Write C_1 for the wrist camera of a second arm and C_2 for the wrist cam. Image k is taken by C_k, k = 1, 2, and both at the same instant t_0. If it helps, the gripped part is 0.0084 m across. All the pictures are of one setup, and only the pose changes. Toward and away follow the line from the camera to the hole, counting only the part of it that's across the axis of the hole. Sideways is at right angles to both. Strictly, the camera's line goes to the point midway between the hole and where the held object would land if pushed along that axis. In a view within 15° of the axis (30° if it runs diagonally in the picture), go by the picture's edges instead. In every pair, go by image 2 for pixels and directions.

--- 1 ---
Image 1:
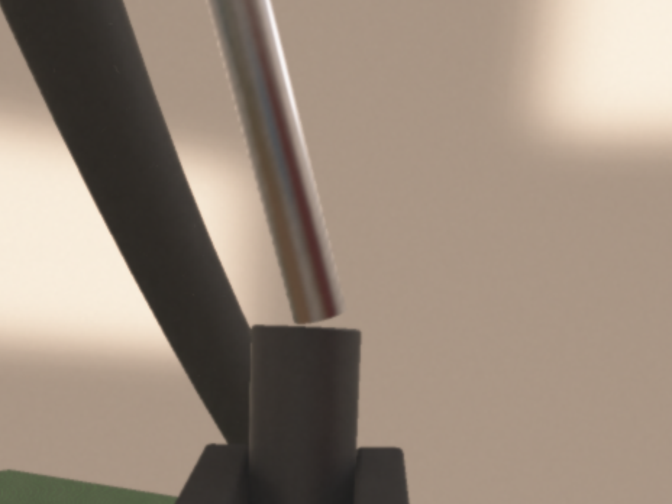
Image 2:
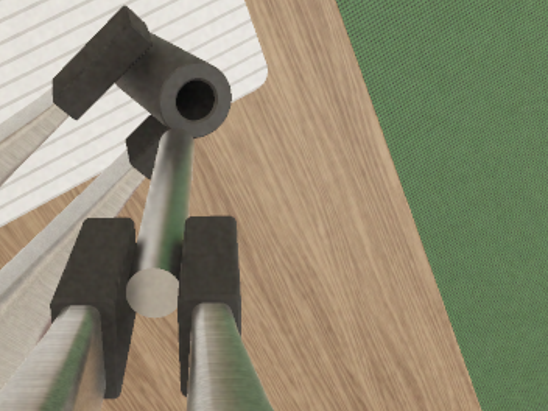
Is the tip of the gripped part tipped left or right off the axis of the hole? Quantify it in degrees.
right, 21°
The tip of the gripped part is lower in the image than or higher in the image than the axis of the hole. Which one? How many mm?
lower, 9.7 mm

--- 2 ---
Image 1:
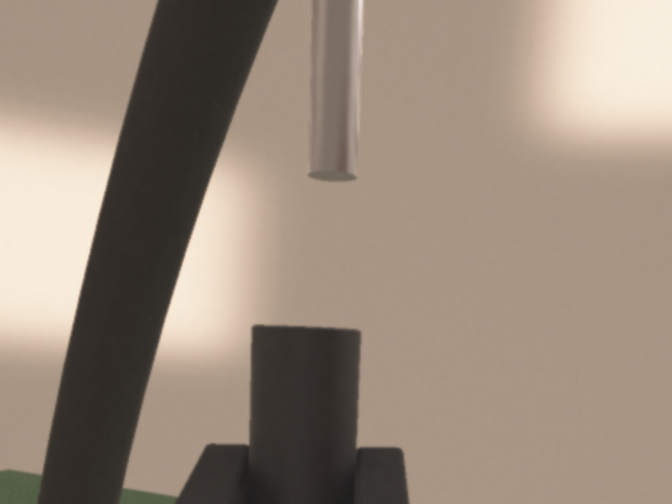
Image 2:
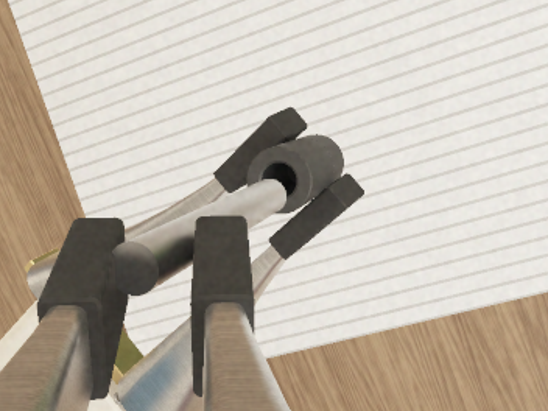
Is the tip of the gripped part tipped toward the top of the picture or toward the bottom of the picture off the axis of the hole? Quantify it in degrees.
0°
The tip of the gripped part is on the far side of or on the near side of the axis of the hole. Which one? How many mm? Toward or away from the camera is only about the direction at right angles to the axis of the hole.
near side, 3.9 mm
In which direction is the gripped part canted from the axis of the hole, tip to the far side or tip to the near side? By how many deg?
0°

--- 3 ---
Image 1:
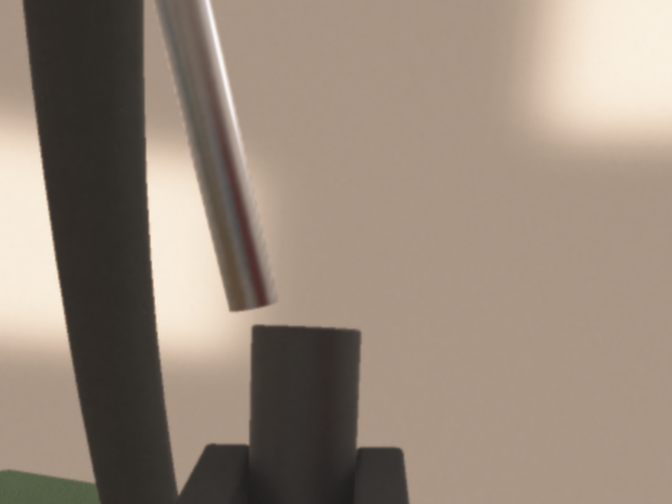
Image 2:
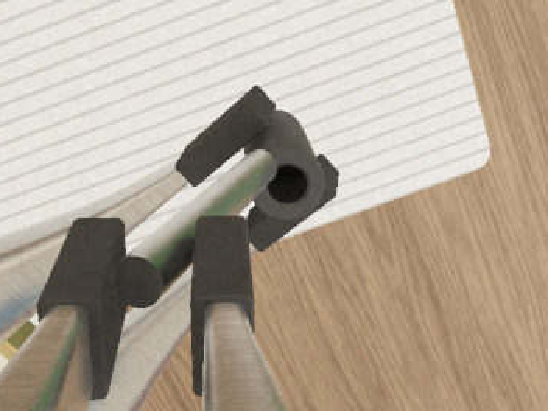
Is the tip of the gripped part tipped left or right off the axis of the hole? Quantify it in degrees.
right, 16°
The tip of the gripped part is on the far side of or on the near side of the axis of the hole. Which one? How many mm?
near side, 7.0 mm
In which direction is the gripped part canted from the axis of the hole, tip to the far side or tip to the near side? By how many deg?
far side, 6°

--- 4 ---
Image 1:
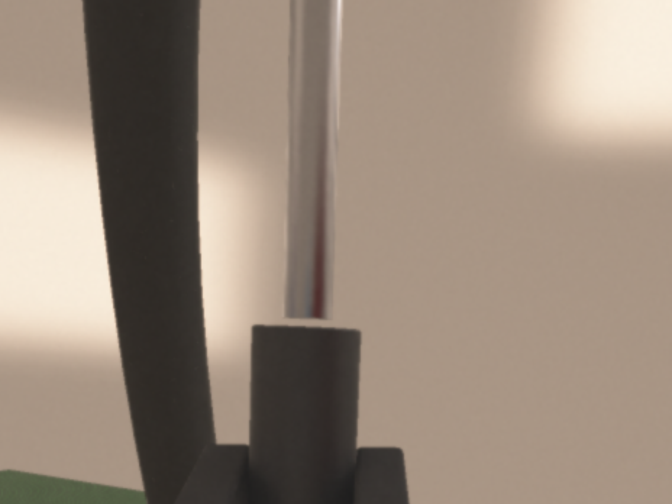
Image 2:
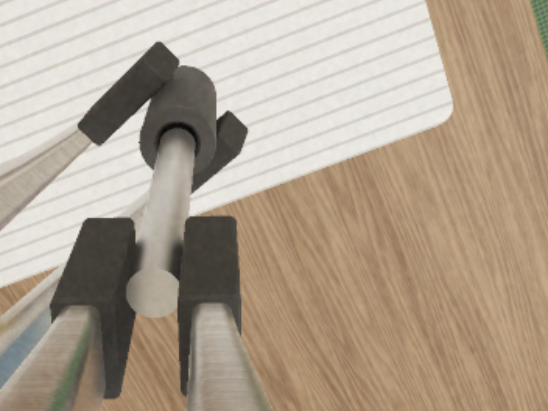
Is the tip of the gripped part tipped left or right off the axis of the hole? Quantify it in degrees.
0°
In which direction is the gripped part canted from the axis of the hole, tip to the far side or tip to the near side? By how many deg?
0°

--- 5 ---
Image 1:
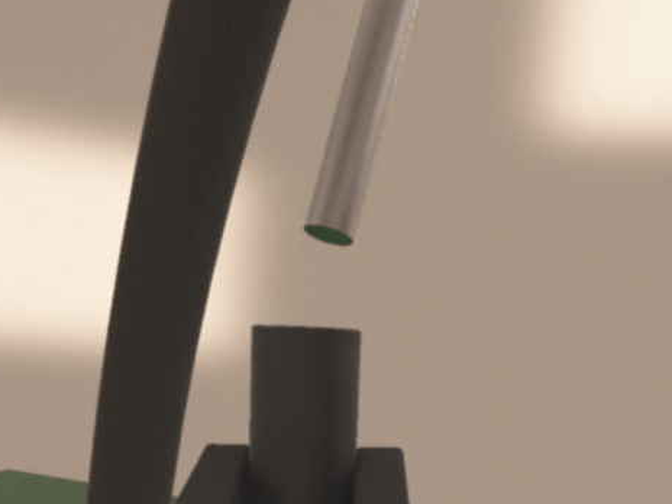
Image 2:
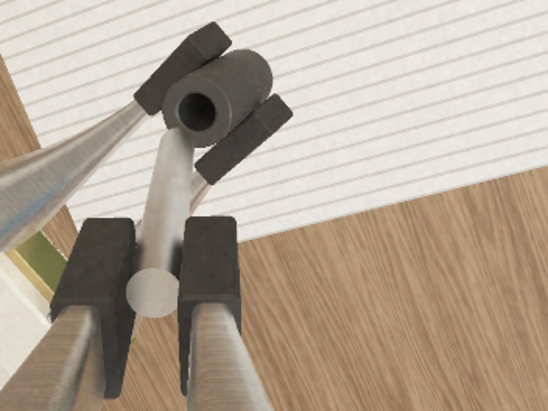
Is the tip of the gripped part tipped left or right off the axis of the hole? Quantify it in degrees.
left, 17°
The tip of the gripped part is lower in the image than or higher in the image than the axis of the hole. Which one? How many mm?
lower, 4.5 mm
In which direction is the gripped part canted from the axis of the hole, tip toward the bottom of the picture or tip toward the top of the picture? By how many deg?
up, 2°
